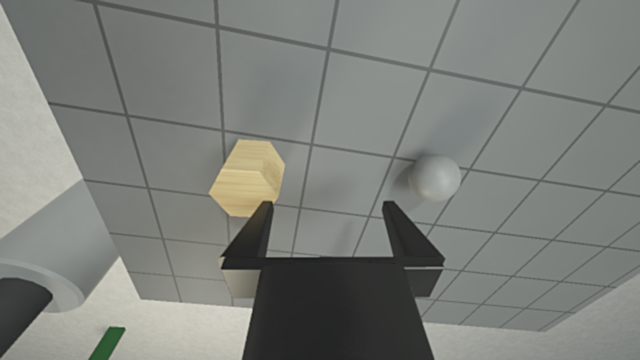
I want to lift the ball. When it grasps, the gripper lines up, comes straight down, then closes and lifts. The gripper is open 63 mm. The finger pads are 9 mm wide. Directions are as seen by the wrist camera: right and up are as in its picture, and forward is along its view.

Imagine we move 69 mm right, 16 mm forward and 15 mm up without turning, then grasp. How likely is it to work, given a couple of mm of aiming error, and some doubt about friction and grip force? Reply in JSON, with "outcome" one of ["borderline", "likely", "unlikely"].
{"outcome": "likely"}

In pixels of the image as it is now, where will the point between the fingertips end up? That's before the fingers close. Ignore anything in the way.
(435, 180)
